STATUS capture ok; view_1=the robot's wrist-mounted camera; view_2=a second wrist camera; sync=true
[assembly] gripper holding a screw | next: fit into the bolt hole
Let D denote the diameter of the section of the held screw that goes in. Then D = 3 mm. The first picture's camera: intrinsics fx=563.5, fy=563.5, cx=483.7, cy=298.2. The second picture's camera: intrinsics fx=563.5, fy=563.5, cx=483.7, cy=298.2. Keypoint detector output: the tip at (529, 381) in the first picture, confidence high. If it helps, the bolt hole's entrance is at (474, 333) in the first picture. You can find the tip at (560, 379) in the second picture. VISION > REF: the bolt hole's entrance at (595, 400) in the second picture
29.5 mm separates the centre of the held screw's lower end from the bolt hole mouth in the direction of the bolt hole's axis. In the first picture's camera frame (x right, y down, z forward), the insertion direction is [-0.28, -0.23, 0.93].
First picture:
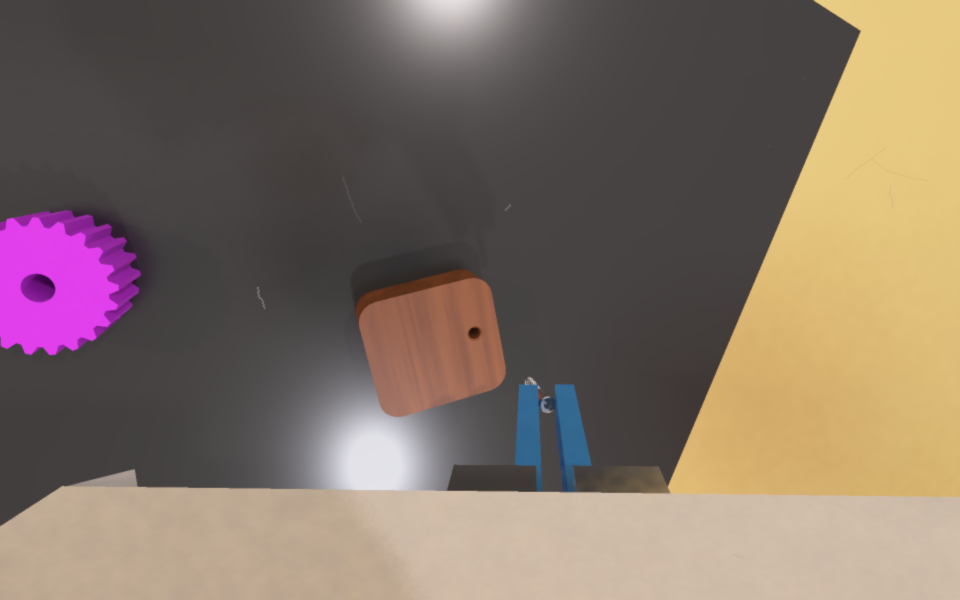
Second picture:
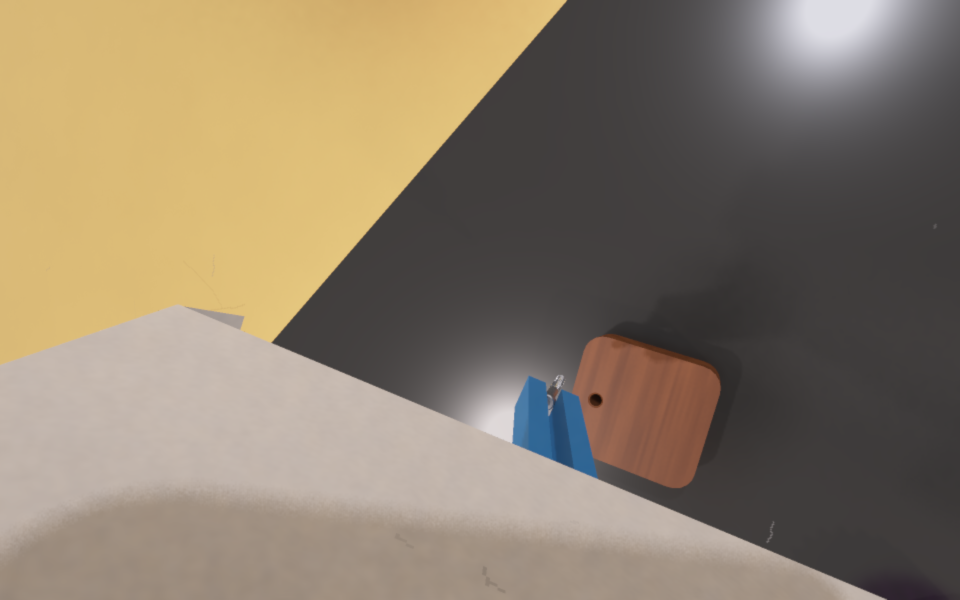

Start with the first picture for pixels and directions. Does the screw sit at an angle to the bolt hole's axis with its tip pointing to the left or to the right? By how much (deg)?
7° right
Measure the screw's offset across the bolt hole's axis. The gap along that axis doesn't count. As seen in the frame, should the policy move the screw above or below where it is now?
Above
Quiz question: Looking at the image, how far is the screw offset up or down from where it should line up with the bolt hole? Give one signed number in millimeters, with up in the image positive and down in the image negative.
-8 mm
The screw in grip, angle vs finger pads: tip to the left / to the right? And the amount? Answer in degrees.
14° left
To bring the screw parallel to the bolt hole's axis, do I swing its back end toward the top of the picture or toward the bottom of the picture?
Down
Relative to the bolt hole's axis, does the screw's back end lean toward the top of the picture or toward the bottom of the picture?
Up
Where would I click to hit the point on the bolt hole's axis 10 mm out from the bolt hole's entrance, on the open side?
(482, 342)
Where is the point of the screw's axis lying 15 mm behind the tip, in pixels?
(541, 396)
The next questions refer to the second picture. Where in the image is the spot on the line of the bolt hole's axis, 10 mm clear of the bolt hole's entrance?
(589, 405)
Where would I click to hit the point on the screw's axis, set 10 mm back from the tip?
(554, 389)
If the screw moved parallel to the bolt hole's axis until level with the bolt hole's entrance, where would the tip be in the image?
(581, 368)
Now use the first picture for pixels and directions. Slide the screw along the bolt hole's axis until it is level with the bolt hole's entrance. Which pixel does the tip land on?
(500, 351)
